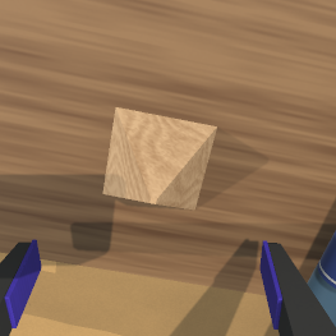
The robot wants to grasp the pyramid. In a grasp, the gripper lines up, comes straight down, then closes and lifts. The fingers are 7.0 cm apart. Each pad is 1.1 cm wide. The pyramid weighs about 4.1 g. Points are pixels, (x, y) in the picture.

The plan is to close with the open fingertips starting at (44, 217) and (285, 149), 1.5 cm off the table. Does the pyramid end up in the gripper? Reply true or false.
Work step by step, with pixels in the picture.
Way in: clear.
The fingers overlap it by 0.7 cm from their tips.
They meet a corner or a slope.
That's too steep for friction to hold.
Answer: false
